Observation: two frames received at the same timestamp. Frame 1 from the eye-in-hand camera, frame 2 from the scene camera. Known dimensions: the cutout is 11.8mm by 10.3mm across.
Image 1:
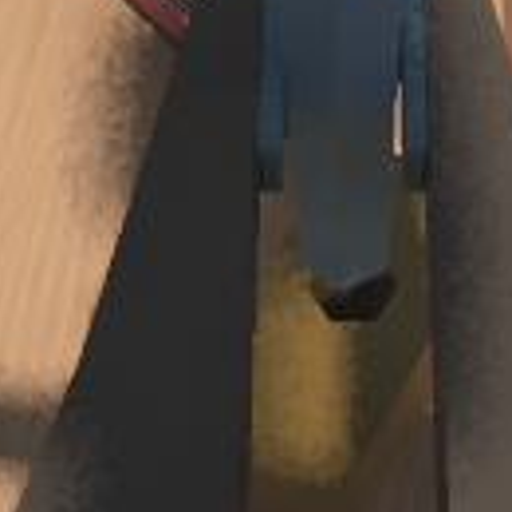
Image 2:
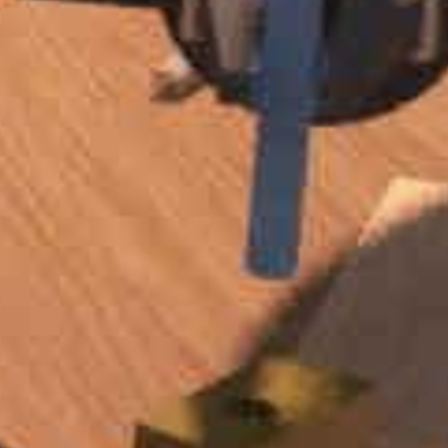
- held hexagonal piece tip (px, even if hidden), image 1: (345, 250)
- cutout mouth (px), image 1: (352, 285)
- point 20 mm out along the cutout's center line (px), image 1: (353, 227)
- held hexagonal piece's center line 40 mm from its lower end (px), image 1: (343, 53)
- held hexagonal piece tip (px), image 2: (270, 271)
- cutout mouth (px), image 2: (251, 409)
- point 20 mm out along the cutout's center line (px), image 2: (259, 313)
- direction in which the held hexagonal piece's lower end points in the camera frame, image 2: [0.01, 0.92, 0.38]
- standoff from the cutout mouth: 26.6 mm
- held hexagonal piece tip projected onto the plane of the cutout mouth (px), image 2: (258, 398)
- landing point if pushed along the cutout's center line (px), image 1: (345, 325)

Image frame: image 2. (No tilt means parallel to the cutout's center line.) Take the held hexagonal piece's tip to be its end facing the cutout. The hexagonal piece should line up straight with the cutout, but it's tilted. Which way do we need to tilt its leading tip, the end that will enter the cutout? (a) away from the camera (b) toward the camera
b

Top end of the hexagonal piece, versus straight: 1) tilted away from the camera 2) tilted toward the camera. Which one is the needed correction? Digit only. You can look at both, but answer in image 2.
1

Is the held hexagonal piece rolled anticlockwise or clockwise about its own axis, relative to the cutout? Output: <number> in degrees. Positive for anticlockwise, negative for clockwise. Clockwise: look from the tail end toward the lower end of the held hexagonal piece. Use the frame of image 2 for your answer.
24

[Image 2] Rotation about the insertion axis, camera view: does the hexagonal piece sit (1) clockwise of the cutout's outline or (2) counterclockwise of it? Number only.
2

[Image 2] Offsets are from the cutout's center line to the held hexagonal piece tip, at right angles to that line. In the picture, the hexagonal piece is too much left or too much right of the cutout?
Too much right

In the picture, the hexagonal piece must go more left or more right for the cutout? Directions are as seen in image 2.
More left

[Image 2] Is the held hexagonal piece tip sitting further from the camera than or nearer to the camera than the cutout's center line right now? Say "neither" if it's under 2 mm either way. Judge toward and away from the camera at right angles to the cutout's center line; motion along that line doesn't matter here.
further

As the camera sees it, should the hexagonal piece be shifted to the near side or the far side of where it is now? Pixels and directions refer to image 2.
the near side
